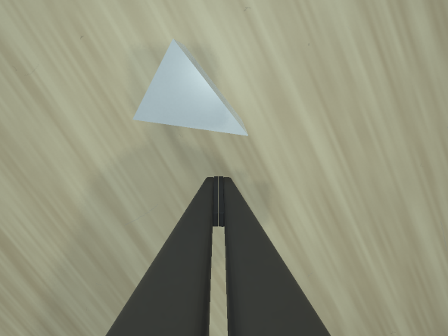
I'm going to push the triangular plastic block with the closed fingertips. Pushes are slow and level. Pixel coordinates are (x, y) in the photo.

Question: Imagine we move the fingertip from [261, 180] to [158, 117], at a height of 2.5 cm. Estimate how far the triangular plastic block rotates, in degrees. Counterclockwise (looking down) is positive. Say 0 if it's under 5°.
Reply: -9
